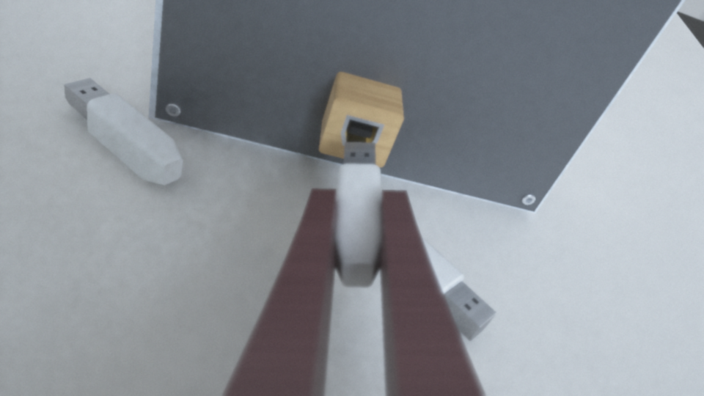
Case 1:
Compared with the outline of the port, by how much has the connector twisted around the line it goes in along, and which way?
Anticlockwise, 16°.
